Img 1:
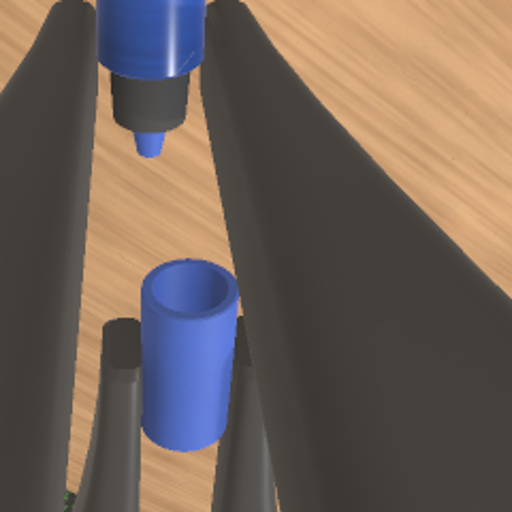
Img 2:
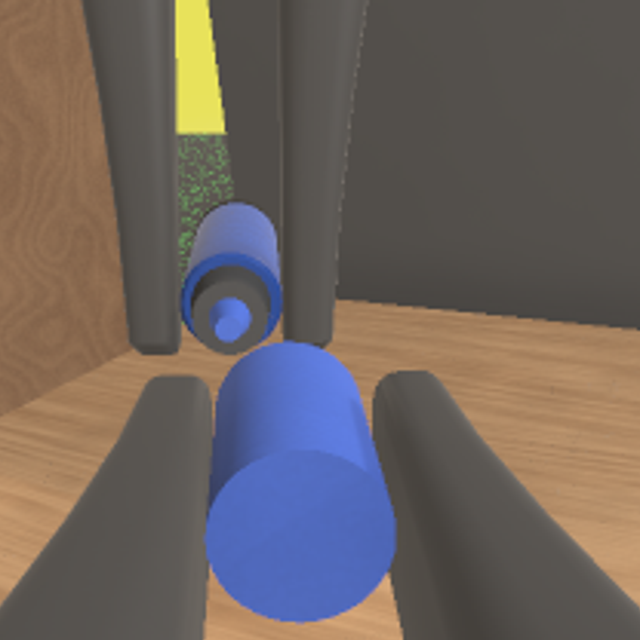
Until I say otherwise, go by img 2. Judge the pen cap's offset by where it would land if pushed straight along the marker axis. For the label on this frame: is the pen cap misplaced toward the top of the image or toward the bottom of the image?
Bottom
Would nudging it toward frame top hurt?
No
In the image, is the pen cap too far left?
No
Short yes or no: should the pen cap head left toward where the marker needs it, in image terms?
Yes
